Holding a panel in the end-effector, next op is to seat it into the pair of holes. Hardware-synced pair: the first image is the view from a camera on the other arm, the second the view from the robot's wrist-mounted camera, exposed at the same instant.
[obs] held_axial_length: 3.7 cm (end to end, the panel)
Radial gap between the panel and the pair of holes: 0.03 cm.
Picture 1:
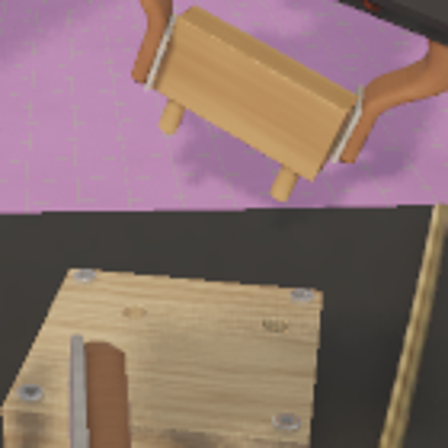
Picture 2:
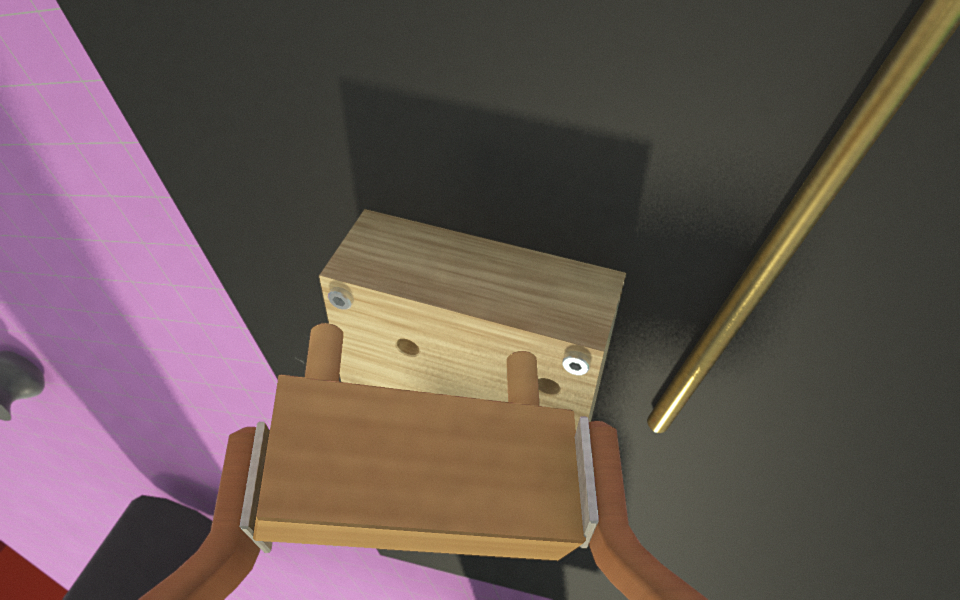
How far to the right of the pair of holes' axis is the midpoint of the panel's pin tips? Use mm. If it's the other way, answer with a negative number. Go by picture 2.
-11.6
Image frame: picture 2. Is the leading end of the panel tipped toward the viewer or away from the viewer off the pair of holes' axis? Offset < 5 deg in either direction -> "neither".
neither
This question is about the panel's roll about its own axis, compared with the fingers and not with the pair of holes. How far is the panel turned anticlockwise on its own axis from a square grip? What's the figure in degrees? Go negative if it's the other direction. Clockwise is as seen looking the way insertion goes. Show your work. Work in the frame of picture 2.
Across its leading end, its midline runs from (312, 327) to (534, 358)
Square in the fingers, that would run from (313, 345) to (542, 342)
So it's rolled about 17° clockwise
Final answer: -17
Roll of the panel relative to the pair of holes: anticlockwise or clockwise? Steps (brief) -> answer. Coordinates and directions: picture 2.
Across its leading end, its midline runs from (312, 327) to (534, 358)
Matched to the pair of holes, that would run from (313, 345) to (542, 342)
So it's rolled about 17° clockwise
Final answer: Clockwise
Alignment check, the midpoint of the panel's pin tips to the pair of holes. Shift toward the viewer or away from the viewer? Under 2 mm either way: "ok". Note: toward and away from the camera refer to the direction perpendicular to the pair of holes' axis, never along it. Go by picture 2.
Away
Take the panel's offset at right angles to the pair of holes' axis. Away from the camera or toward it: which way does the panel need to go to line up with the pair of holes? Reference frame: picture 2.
away
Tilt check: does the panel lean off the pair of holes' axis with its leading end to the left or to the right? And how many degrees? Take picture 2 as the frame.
Left, 21 deg
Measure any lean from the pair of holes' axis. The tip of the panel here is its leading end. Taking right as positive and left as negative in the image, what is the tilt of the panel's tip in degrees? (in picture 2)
-21°
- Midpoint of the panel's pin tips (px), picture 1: (222, 162)
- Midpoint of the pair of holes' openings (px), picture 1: (204, 318)
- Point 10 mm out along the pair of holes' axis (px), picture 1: (206, 285)
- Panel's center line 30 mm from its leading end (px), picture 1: (259, 76)
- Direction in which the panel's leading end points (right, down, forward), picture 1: [-0.24, 0.76, 0.60]
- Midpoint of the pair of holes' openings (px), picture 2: (476, 367)
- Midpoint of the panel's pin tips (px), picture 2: (427, 343)
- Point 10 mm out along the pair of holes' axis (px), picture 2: (462, 398)
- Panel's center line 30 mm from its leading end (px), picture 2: (423, 499)
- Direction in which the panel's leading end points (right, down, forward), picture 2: [-0.01, -0.83, 0.55]
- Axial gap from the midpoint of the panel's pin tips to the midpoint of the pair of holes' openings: 26.8 mm
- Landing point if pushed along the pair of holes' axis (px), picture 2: (474, 251)
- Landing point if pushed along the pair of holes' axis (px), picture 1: (219, 244)
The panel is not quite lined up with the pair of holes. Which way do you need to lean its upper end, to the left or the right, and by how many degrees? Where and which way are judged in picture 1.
To the left, 18°
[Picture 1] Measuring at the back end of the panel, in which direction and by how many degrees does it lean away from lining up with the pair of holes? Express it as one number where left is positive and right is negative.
-18°
